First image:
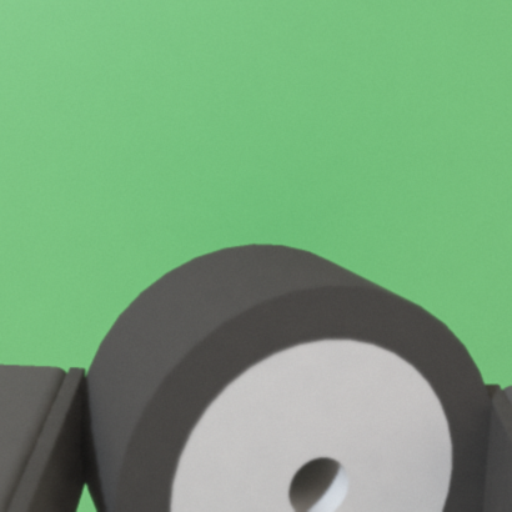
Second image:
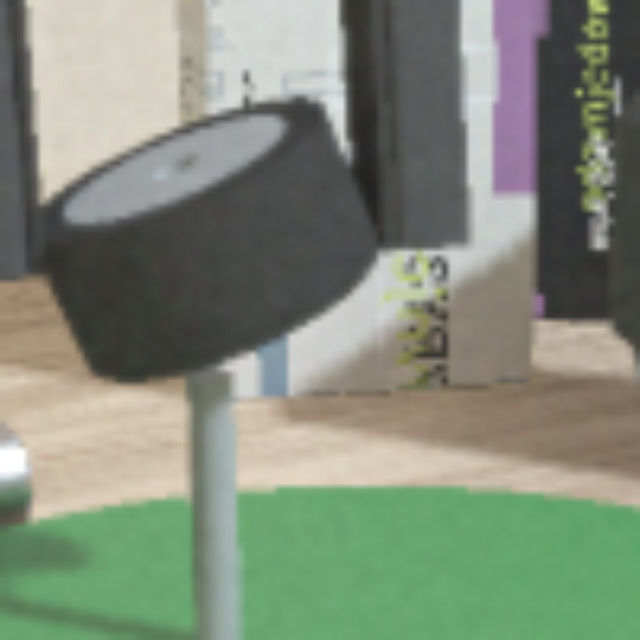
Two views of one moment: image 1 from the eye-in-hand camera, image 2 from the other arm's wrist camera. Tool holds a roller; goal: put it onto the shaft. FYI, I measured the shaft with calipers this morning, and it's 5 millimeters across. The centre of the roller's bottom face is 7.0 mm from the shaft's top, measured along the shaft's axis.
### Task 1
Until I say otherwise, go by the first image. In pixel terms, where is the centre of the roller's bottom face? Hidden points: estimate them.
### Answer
(245, 409)
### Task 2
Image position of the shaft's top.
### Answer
(272, 392)
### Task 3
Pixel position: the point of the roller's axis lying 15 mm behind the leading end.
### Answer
(312, 480)
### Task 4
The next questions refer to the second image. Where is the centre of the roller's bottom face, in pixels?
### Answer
(235, 309)
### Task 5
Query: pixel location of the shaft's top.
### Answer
(210, 374)
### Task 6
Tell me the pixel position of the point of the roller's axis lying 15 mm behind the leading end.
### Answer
(178, 179)
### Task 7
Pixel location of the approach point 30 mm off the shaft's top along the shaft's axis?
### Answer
(201, 87)
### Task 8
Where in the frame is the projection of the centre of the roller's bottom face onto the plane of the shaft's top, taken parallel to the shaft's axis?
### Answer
(236, 374)
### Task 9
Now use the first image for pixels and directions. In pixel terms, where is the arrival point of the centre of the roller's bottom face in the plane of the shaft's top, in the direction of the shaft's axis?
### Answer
(246, 384)
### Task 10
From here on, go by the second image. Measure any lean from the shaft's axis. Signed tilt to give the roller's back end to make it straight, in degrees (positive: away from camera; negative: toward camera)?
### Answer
+4.4°
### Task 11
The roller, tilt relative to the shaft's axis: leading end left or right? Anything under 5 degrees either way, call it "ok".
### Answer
right
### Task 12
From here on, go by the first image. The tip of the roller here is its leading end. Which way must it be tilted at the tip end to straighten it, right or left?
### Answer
right
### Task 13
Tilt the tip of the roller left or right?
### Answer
Right
